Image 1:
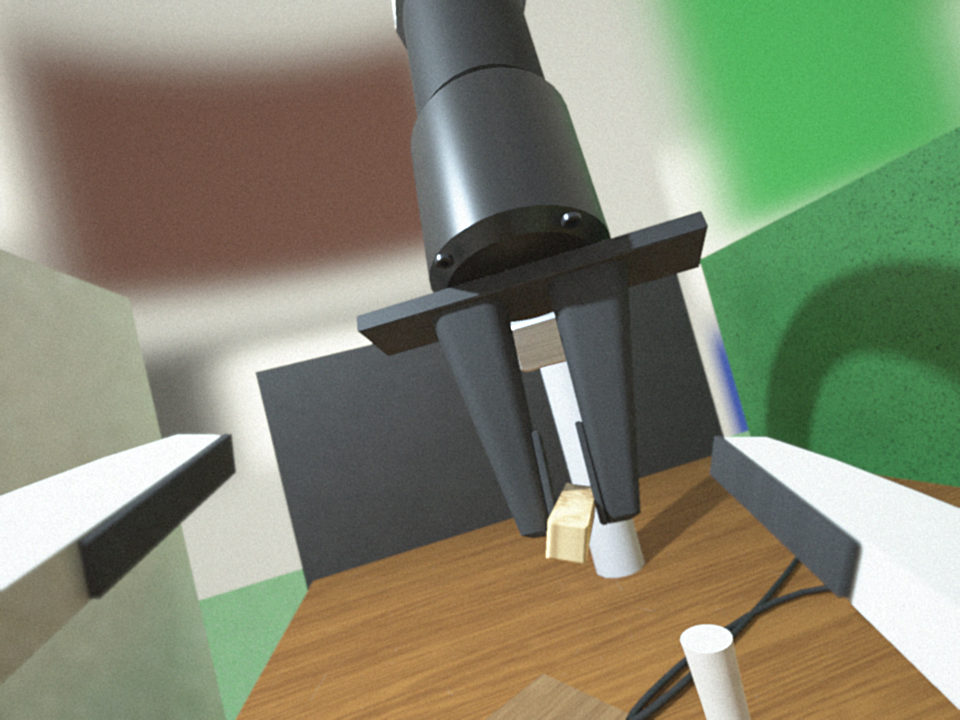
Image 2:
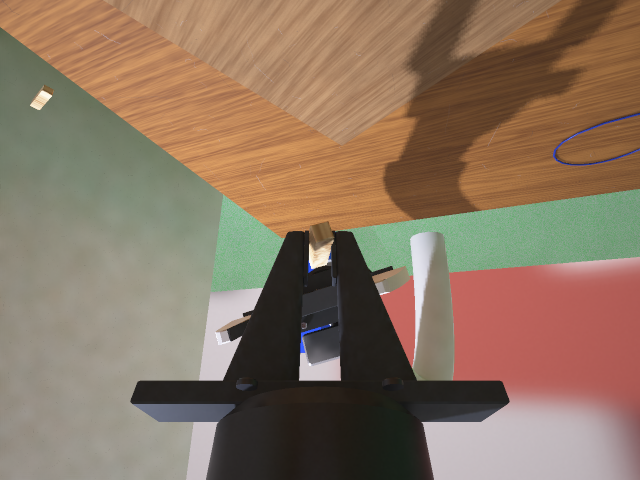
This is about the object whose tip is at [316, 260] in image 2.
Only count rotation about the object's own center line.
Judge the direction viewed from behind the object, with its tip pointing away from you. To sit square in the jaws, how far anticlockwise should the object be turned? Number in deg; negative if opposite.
-18
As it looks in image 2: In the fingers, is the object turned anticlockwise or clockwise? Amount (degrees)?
18° anticlockwise
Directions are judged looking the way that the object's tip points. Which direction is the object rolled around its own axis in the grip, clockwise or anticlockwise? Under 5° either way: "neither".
anticlockwise
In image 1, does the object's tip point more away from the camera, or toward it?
toward
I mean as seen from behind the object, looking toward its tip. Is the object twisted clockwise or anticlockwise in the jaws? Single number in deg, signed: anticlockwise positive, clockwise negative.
18
